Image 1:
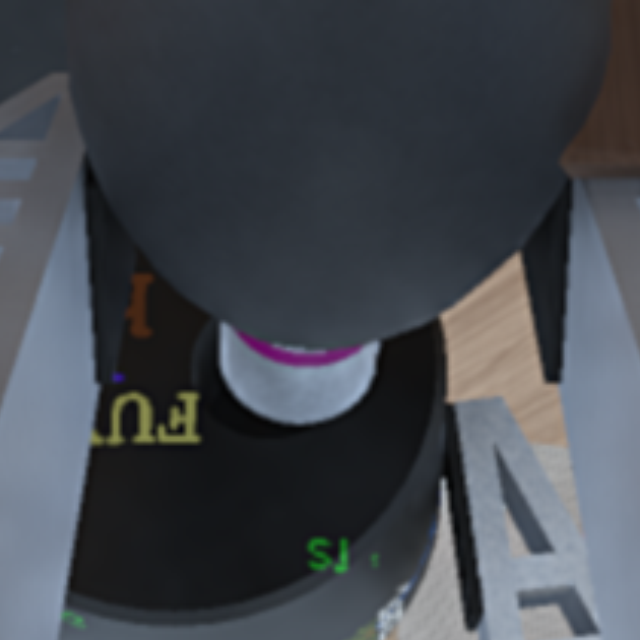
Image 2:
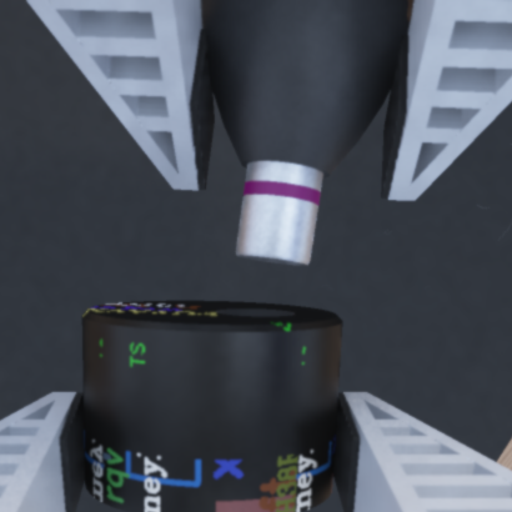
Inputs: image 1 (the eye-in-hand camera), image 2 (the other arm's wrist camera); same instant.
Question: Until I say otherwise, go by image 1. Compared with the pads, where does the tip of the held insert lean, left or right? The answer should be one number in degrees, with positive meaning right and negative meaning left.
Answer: -4
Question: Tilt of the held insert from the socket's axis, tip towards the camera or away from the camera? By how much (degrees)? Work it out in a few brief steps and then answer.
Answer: If it were straight, the held insert would be seen about 24° from end-on
It's seen about 30° from end-on
Its tail end leans 30 - 24 = 6° away from the camera, so its tip points towards the camera
So: towards, 6 deg
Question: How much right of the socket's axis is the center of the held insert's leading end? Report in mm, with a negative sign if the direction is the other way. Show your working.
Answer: Tip at [297, 357], socket at [270, 364]
Gap along the axis ≈ 9.5 mm
Pushed straight in, it lands at [301, 400]
Its miss has a component of 26.3 px right
Scale that way ≈ 11.2 px/mm
Offset = 26.3 / 11.2 = 2.3 mm
So: 2.3
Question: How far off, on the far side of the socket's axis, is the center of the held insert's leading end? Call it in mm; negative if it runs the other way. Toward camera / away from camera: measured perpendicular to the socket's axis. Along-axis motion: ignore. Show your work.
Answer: Image 1: tip at [297, 357], socket at [270, 364]
Image 2: tip at [272, 260], socket at [255, 312]
Let g be the gap along the axis, d the offset away from image 1's camera, and s the offset to the right in image 1
s ≈ 2.3 mm
In image 1 it looks 0.3 mm out along the axis: 0.4 g + 0.91 d - 0.01 s = 0.3
In image 2 it looks 9.1 mm out along the axis: 1.0 g + 0.09 d + 0.01 s = 9.1
Solving: g = 9.4 mm, d = -3.8 mm
So: -3.8
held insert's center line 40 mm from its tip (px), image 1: [331, 67]
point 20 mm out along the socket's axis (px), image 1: [257, 265]
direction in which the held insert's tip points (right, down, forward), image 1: [-0.06, 0.54, 0.84]
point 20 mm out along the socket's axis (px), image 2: [259, 198]
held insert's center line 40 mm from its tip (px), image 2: [307, 18]
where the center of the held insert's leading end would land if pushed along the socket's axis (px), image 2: [269, 314]
